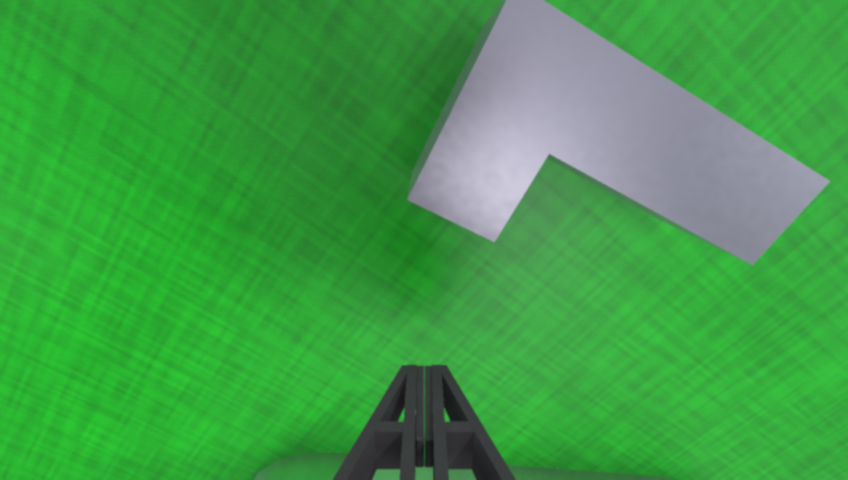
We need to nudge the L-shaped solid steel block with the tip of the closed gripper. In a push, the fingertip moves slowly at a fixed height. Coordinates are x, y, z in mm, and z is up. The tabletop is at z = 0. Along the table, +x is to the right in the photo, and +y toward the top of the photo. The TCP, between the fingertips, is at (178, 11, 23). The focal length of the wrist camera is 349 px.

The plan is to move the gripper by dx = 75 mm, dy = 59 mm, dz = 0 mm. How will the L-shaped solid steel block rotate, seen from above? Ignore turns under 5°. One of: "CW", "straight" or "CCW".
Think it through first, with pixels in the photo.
The push goes from (424, 377) to (764, 166).
In the photo, it goes mostly right.
The center of mass is at (576, 142). Projected to the push's height, it's at (590, 145).
The push's line passes below the center of mass.
Pushing right, below the center of mass, turns it counterclockwise.
Answer: CCW
